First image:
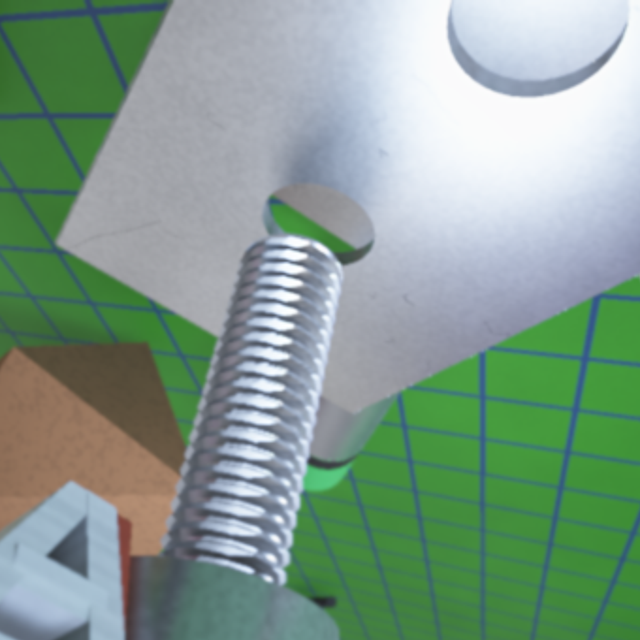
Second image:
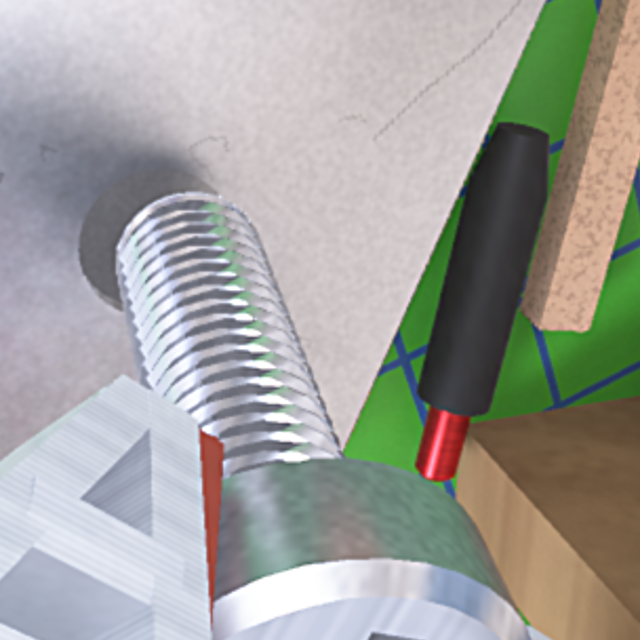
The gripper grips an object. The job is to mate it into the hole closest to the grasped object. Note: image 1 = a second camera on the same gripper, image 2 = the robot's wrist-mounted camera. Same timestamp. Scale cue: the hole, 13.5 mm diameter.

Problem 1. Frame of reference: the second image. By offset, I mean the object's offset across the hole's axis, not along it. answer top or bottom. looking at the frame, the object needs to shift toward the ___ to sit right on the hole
bottom

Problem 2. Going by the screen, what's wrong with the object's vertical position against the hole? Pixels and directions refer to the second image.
It's high

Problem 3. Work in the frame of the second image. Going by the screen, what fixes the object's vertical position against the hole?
Bring it lower

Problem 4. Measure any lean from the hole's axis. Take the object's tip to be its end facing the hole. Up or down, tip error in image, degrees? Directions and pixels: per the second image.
Up 7°

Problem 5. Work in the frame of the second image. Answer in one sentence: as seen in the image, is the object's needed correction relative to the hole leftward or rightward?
Its needed correction is leftward.

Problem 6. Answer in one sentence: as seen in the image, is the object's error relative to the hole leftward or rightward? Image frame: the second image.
Its error is rightward.

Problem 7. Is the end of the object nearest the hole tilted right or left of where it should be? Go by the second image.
right
